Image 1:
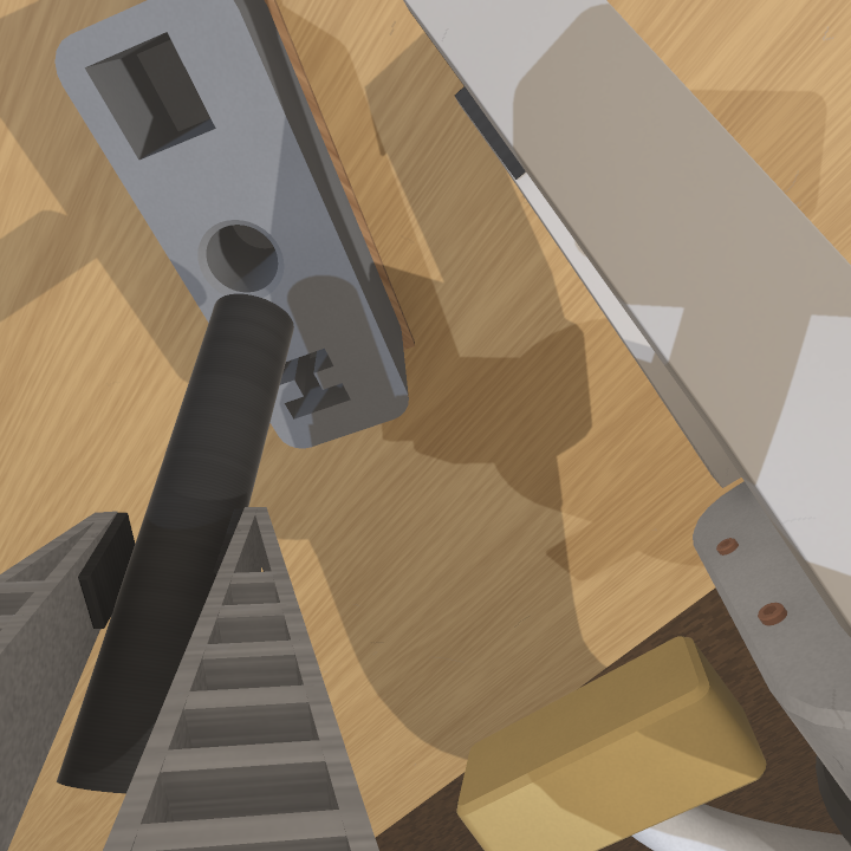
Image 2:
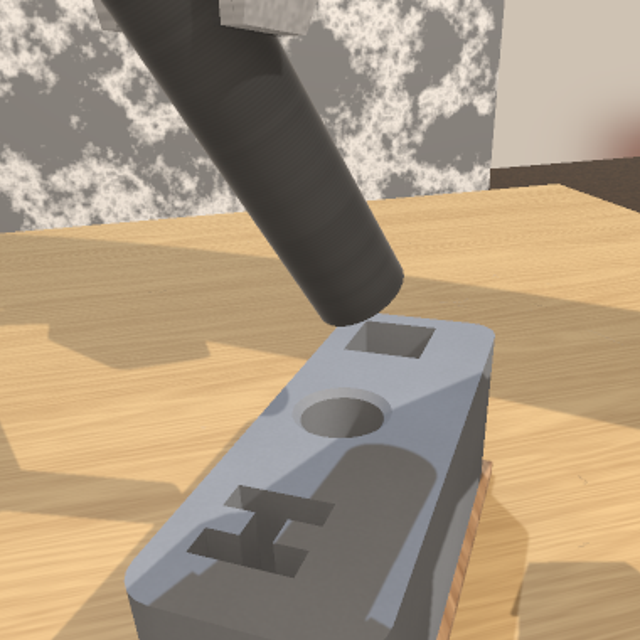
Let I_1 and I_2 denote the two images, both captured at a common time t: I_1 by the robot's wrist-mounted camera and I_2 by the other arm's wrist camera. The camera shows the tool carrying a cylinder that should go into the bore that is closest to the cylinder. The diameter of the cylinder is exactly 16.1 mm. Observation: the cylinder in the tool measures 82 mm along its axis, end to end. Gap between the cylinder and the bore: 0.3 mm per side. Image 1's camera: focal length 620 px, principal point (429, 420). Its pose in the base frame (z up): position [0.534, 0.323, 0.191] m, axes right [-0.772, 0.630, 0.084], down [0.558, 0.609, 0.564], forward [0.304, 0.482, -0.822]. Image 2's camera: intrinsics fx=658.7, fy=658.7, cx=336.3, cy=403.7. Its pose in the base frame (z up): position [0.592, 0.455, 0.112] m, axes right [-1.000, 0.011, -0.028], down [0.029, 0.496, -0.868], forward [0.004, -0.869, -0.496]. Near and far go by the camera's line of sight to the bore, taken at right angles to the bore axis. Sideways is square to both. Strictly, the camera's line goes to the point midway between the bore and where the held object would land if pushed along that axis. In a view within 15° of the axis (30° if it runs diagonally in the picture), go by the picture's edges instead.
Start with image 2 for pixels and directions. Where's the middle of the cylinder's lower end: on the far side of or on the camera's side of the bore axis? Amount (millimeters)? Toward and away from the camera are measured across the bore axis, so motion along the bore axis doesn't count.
camera's side, 6 mm
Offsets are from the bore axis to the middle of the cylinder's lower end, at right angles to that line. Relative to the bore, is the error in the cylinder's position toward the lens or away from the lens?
Toward the lens
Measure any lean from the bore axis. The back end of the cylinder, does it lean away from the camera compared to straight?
No
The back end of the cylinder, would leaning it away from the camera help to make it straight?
Yes
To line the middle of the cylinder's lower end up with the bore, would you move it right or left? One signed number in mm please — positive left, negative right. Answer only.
4
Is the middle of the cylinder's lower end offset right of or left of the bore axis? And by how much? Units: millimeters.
right, 4 mm
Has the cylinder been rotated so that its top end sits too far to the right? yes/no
no
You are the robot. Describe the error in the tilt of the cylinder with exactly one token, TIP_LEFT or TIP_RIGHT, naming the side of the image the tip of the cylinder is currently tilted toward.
TIP_RIGHT
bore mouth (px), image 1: (241, 261)
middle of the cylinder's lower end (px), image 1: (254, 319)
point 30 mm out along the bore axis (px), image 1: (216, 316)
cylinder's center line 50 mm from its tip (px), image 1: (183, 562)
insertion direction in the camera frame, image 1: [-0.08, -0.56, 0.82]
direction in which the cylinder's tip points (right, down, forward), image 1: [0.11, -0.89, 0.45]
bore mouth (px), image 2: (342, 411)
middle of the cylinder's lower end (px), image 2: (360, 291)
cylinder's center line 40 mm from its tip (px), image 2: (224, 71)
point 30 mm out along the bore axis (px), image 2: (338, 263)
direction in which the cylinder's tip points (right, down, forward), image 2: [0.46, 0.61, 0.64]
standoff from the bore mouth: 27 mm
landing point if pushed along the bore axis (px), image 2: (361, 426)
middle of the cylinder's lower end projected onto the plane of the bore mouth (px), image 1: (271, 270)
